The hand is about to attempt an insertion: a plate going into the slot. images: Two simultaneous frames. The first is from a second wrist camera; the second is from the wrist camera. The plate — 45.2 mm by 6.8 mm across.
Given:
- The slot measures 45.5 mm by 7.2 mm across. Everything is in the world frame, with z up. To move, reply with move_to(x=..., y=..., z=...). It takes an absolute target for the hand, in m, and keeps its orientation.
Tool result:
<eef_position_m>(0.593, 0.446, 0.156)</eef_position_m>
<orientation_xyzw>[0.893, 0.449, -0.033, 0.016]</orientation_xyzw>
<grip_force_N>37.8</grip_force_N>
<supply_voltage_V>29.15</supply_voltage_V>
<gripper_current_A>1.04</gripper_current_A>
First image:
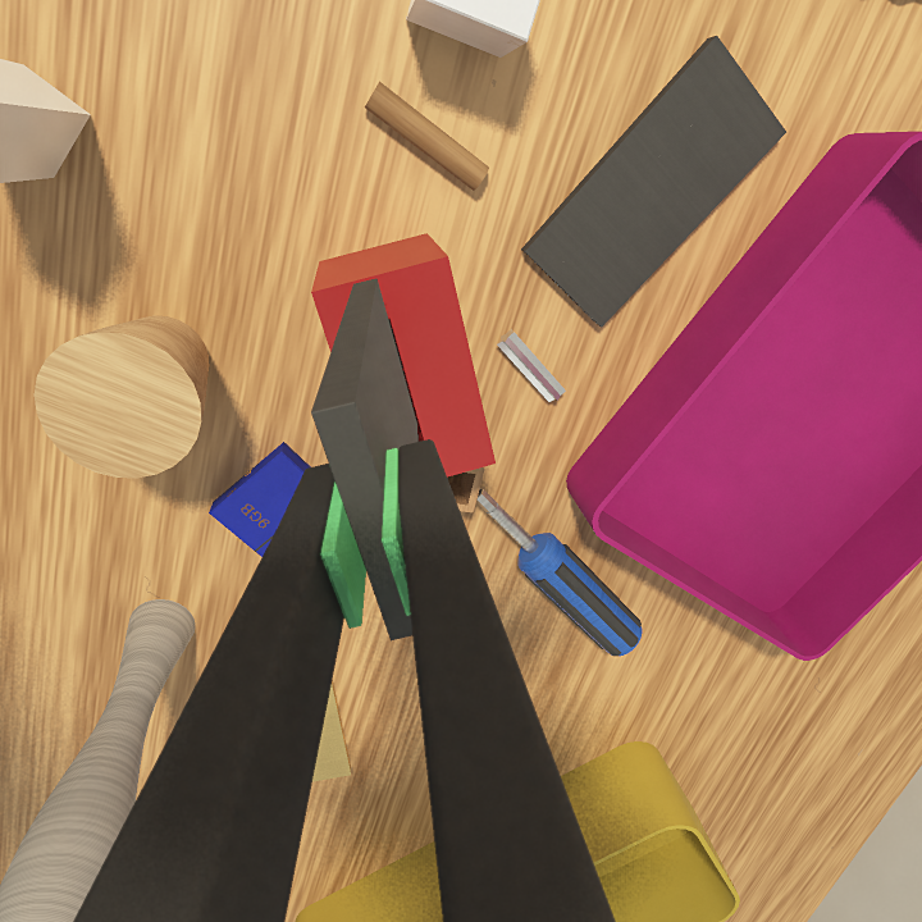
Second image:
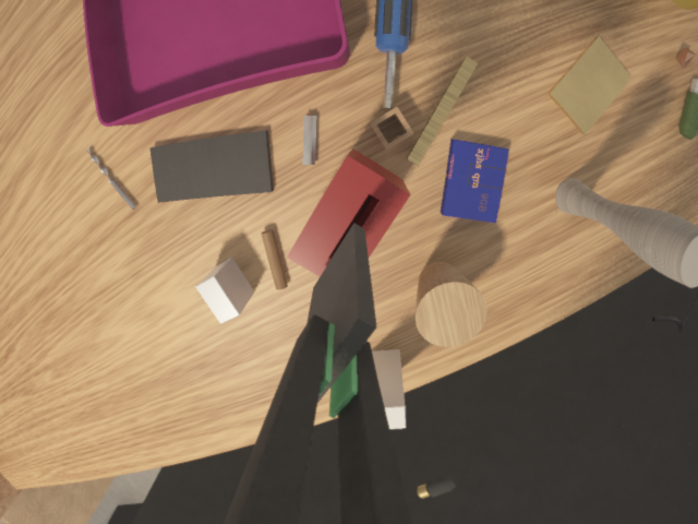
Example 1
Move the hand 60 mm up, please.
move_to(x=0.593, y=0.446, z=0.216)
